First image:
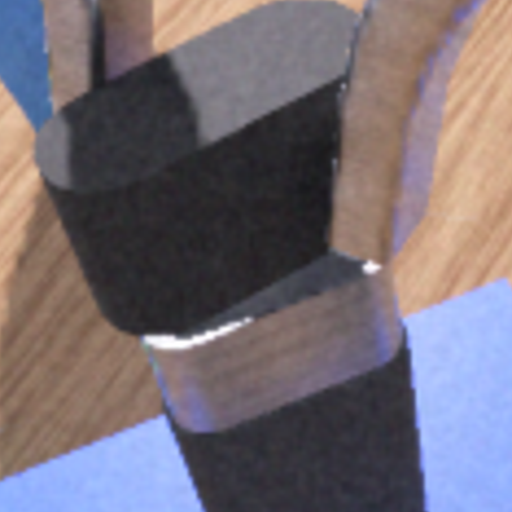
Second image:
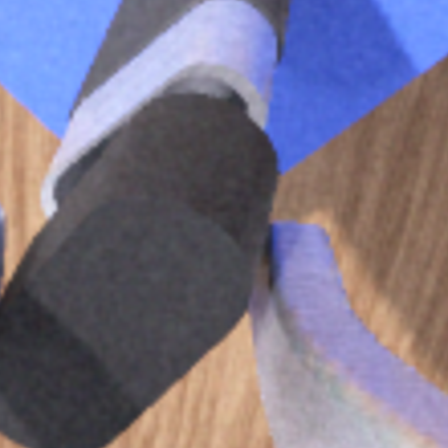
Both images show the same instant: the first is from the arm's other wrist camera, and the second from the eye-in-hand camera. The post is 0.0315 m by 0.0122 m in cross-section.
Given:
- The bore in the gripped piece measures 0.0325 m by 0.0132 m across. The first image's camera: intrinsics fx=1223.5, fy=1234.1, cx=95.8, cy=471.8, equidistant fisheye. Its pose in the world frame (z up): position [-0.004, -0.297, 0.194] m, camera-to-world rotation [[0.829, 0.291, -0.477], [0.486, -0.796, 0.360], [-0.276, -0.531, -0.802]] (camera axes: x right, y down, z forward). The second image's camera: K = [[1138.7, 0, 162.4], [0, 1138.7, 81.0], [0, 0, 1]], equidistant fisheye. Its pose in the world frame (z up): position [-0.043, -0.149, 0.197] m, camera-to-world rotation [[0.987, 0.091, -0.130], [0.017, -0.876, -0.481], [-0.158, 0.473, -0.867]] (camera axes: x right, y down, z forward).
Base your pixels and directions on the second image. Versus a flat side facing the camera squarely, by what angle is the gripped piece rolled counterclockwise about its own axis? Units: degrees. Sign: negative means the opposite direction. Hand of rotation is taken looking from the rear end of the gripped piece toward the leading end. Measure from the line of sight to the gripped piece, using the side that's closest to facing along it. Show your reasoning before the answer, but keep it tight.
Across its leading end, its midline runs from (81, 178) to (207, 268)
Square to the camera, that would run from (72, 194) to (217, 253)
So it's rolled about 16° clockwise
Answer: -16
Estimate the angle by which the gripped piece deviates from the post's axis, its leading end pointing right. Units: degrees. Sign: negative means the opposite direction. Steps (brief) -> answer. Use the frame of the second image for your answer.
Leading end at (145, 224)
20 mm back along its center line: (98, 336)
If it were straight, that would be at (108, 345)
The difference has a component of 12.5 px left
At about 10.63 px/mm, that's 12.5 / 10.63 = 1.2 mm
Its rear end leans asin(1.2 / 20) = 3° that way, so its leading end points right
Answer: +3
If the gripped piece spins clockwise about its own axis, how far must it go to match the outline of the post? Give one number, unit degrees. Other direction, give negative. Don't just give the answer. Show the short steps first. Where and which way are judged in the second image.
Across its leading end, its midline runs from (81, 178) to (207, 268)
Matched to the post, that would run from (90, 170) to (198, 276)
So it's rolled about 10° counterclockwise
Answer: +10
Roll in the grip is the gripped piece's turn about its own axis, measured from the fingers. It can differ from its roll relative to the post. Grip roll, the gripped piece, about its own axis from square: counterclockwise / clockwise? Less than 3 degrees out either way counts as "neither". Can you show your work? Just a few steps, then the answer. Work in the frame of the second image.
Across its leading end, its midline runs from (81, 178) to (207, 268)
Square in the fingers, that would run from (69, 209) to (222, 238)
So it's rolled about 30° clockwise
Answer: clockwise
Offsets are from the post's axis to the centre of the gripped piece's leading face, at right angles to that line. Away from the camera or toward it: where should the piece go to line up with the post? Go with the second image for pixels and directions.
Toward it
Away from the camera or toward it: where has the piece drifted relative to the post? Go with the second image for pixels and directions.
Away from it
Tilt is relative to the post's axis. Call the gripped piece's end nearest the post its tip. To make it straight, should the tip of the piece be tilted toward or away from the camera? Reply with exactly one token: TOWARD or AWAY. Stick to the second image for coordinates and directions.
TOWARD
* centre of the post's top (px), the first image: (260, 274)
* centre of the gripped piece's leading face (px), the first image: (247, 236)
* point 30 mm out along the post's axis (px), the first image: (206, 75)
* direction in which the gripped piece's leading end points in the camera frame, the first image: [0.29, 0.58, 0.76]
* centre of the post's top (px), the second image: (148, 160)
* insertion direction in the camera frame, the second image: [0.16, -0.47, 0.87]
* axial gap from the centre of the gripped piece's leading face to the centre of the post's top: 9.2 mm
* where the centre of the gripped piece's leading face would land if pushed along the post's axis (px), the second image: (158, 177)
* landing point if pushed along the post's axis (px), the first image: (261, 291)
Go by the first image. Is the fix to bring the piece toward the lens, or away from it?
Away from the lens, 2.6 mm.
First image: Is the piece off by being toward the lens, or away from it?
Toward the lens, 2.6 mm.
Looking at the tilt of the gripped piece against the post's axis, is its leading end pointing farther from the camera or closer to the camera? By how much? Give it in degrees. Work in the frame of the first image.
closer, 4 degrees
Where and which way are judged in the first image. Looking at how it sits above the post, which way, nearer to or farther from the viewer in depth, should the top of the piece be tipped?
Toward the viewer
